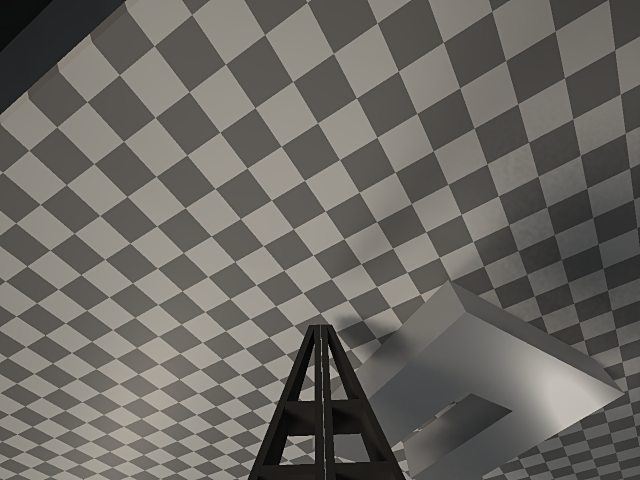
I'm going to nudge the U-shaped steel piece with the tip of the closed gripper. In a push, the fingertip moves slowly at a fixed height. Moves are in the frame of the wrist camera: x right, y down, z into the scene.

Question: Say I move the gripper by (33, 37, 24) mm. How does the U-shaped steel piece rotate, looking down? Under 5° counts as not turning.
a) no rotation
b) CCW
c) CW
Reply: b

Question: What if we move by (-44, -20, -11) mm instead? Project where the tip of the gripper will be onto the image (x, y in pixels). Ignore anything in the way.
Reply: (171, 274)
